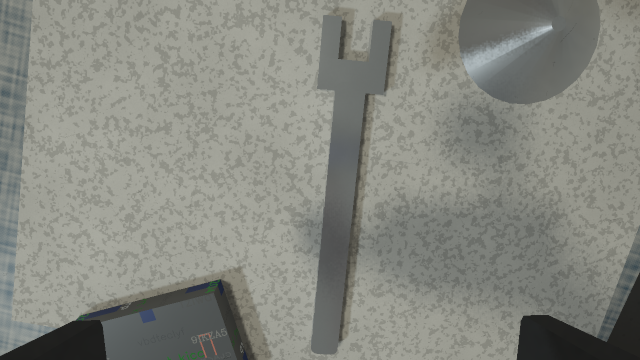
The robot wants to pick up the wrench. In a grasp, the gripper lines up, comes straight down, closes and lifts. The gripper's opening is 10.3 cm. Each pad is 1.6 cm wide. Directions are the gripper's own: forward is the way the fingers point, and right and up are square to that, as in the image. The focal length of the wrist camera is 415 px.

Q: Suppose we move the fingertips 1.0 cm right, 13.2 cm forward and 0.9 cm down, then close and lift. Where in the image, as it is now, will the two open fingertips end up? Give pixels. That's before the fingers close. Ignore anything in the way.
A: (239, 220) and (421, 219)

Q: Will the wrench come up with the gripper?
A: No
